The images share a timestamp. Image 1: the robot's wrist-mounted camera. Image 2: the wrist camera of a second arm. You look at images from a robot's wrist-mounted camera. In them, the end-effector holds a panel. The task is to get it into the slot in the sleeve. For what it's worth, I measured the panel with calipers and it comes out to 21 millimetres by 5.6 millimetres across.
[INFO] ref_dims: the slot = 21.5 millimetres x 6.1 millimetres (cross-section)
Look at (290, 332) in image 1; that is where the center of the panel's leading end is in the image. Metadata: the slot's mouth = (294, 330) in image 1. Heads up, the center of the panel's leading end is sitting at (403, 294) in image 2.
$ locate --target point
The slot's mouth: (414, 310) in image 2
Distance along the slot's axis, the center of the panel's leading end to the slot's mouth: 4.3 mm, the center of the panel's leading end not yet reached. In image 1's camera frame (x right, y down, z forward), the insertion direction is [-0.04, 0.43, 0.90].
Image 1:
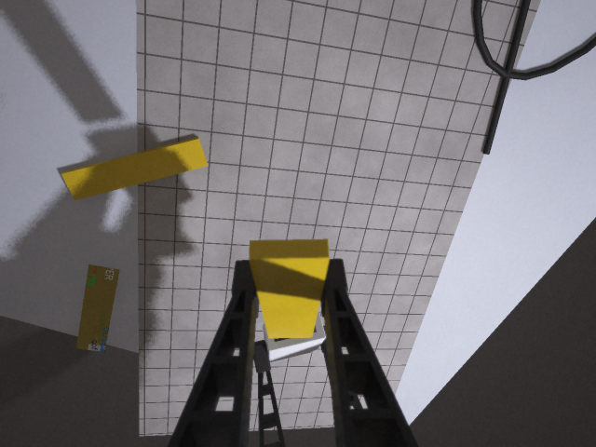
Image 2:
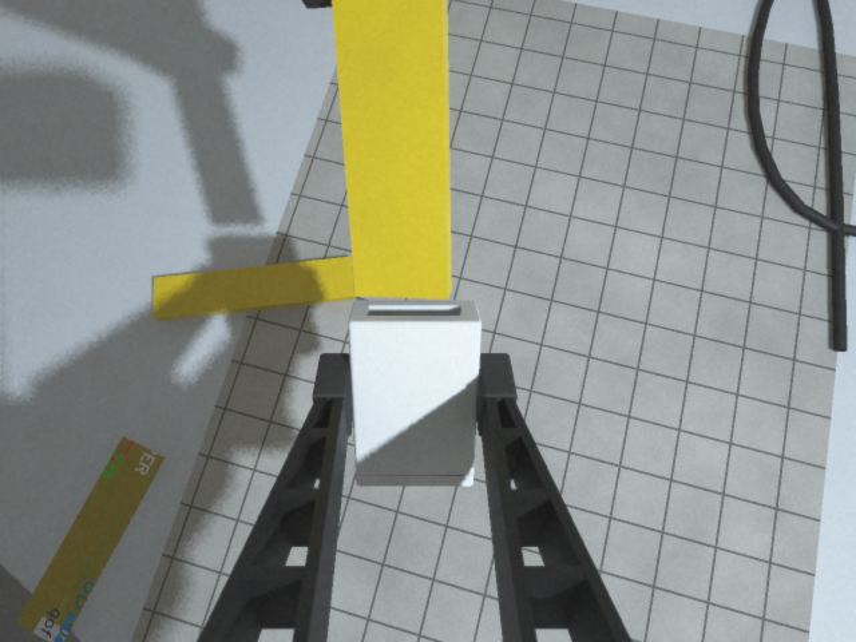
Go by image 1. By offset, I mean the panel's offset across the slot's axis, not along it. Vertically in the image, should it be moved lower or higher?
Higher
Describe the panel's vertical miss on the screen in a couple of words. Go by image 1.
Too far down
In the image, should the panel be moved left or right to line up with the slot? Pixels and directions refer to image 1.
Right
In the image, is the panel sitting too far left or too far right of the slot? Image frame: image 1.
Left
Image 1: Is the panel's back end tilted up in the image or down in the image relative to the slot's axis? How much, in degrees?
Up, 2°
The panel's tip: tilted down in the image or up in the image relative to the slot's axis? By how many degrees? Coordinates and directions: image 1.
Down, 2°
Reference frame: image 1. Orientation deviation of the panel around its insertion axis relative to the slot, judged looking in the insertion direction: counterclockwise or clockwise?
clockwise
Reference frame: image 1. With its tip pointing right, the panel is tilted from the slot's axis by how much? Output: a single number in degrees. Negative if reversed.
+3
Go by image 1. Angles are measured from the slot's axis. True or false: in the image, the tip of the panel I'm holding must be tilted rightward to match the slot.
False
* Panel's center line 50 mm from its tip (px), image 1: (289, 302)
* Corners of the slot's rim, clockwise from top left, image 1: (271, 329), (313, 320), (316, 332), (274, 342)
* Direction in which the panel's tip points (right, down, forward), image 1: [0.01, 0.46, 0.89]
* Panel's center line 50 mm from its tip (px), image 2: (392, 48)
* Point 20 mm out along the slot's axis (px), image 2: (414, 224)
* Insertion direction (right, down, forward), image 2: [0.00, 0.92, 0.40]
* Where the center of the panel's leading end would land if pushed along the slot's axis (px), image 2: (403, 312)
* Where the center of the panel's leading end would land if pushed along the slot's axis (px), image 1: (289, 333)
